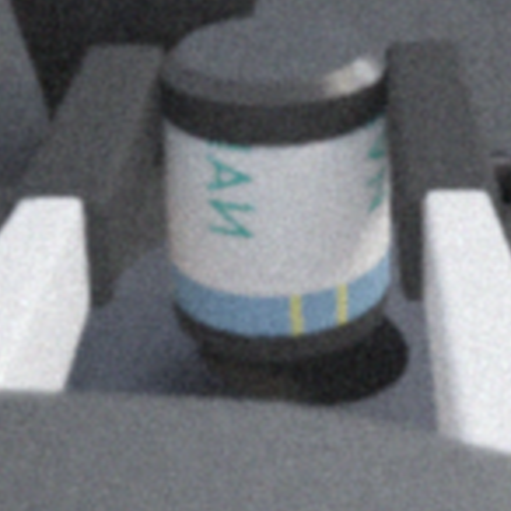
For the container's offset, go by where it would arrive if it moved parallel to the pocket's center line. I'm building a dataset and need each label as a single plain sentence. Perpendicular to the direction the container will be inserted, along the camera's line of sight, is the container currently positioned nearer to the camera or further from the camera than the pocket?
It is positioned nearer to the camera.

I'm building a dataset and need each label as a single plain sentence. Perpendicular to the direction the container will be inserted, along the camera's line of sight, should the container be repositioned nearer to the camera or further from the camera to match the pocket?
It should be repositioned further from the camera.

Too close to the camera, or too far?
Too close.

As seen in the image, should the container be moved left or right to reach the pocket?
Right

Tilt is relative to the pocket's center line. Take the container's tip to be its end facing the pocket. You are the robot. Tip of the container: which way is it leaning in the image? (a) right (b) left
a
